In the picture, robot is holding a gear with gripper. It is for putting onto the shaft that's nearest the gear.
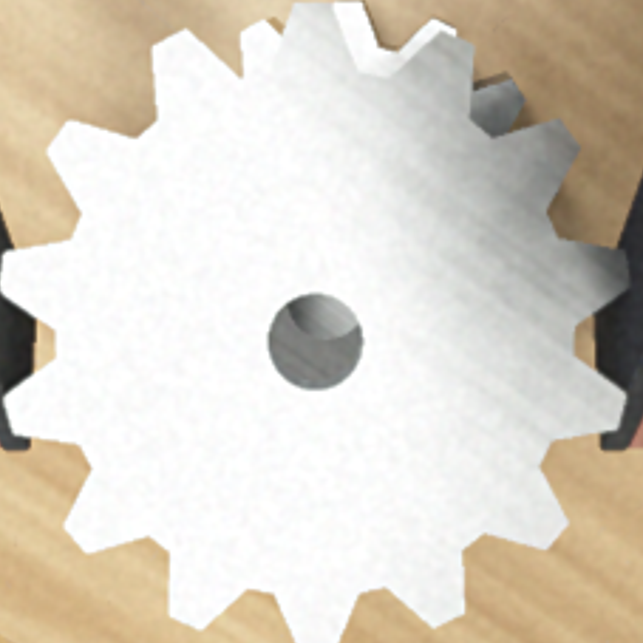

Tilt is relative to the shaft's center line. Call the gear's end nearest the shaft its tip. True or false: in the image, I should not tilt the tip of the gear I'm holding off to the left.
True
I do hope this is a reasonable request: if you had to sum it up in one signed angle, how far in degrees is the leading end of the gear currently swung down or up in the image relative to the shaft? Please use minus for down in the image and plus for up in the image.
-10°
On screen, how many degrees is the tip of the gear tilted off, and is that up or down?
10°, down
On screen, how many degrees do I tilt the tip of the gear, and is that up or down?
10°, up
